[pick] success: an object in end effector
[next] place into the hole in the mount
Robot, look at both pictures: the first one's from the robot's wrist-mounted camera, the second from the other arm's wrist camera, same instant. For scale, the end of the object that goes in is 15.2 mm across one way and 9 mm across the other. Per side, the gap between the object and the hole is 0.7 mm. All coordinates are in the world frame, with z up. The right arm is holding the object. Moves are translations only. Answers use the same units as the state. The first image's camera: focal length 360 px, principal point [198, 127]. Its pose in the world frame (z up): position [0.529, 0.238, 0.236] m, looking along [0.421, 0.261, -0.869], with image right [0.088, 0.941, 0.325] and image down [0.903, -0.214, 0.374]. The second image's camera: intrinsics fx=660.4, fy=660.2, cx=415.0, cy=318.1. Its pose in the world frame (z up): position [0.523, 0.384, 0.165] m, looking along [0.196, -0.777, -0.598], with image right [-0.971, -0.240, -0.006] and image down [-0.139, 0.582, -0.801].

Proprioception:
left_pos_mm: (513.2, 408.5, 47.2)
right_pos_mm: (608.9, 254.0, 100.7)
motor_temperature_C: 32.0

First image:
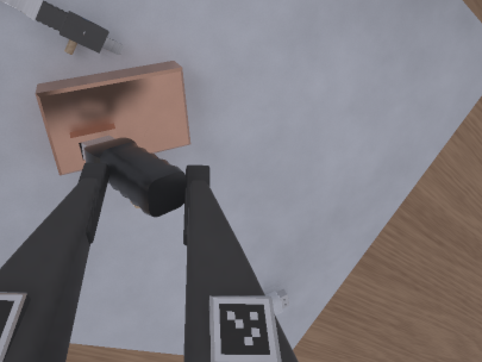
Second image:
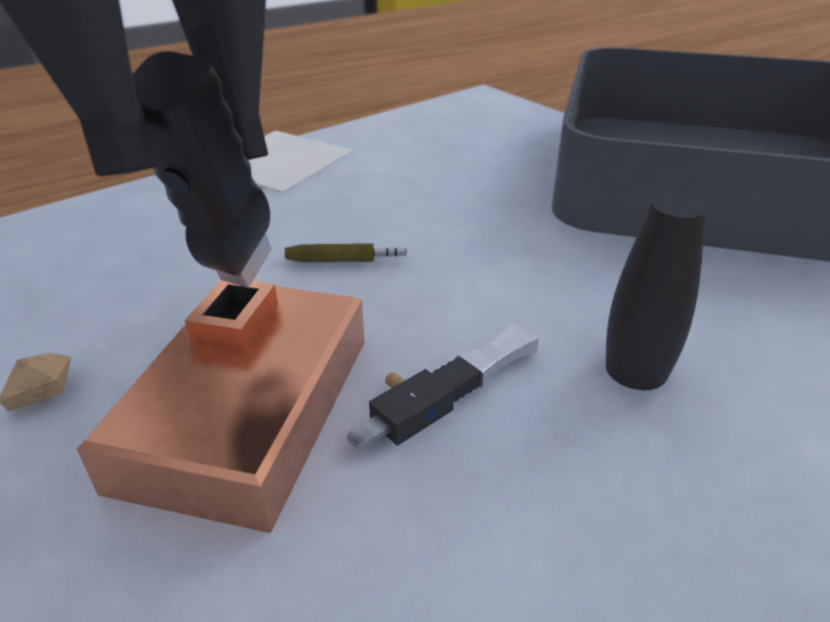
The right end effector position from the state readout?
(608.9, 254.0, 100.7)
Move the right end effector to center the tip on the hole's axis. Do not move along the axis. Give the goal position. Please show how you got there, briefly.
Now at (608.9, 254.0, 100.7)
Move by (7.9, -0.2, 0.0)
x: 608.9 + 7.9 = 616.8
y: 254.0 - 0.2 = 253.8
z: 100.7 + 0.0 = 100.7
Final answer: (616.8, 253.8, 100.7)
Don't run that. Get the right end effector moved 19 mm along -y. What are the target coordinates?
(608.9, 235.0, 100.7)
